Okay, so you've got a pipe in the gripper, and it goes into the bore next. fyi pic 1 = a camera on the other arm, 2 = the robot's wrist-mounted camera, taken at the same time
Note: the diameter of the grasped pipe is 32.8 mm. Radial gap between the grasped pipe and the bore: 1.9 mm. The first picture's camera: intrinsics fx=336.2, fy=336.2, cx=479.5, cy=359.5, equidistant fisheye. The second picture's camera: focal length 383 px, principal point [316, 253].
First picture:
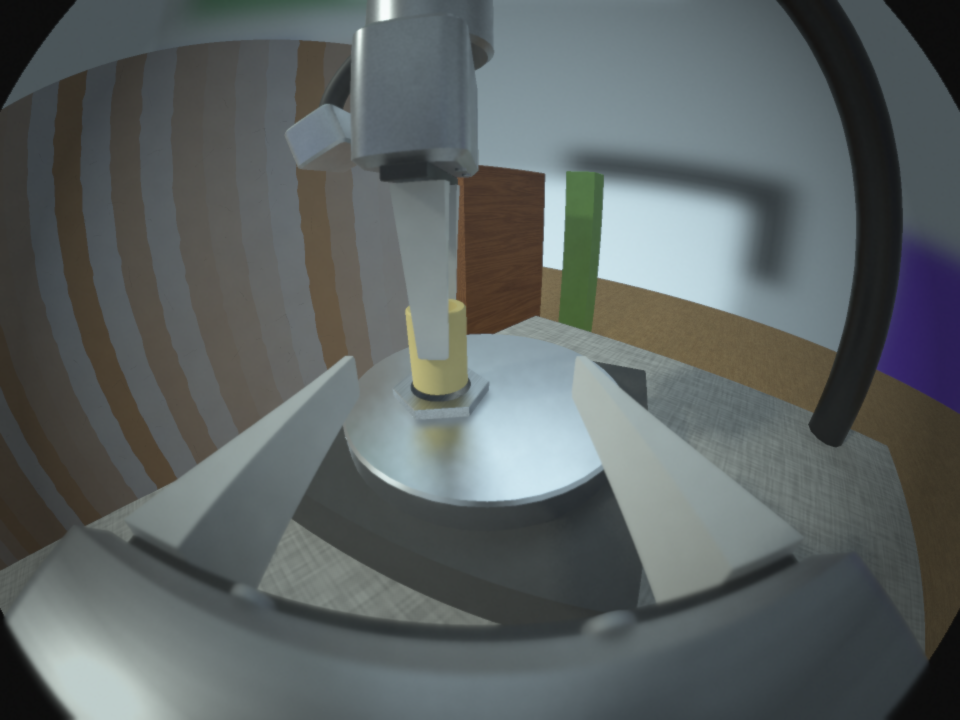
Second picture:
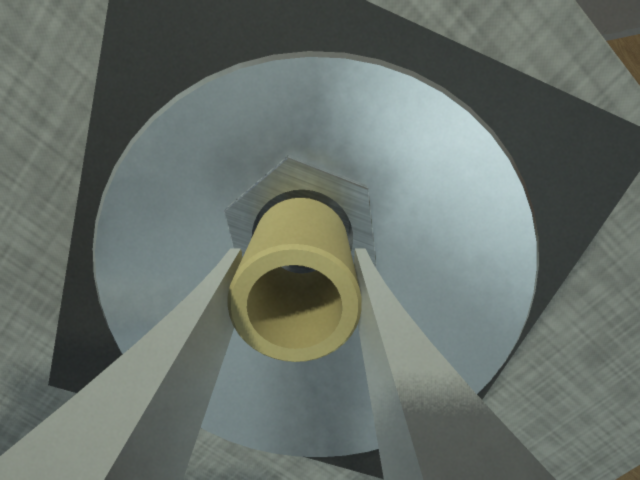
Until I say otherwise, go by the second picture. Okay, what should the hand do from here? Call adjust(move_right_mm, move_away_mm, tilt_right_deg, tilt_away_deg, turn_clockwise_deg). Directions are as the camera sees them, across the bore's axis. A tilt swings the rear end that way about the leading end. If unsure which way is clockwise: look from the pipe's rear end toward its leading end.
adjust(0.3, -0.2, 0, 0, 0)
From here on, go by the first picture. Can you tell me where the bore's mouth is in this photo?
[440, 384]
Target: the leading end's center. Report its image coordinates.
[440, 379]
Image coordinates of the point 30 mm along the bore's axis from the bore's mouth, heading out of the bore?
[437, 338]
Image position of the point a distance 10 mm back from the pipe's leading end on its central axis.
[439, 364]
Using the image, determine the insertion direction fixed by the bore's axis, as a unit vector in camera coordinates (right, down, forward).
[0.01, 0.89, 0.46]
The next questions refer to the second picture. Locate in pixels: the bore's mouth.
[302, 239]
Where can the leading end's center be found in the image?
[301, 243]
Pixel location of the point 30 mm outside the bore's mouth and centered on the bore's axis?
[298, 274]
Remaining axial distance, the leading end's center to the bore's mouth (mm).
4 mm
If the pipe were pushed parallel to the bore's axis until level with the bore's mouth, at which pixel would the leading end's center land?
[301, 240]
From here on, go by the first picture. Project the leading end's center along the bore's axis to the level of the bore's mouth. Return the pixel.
[440, 384]
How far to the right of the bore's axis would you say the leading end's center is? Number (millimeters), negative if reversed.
0
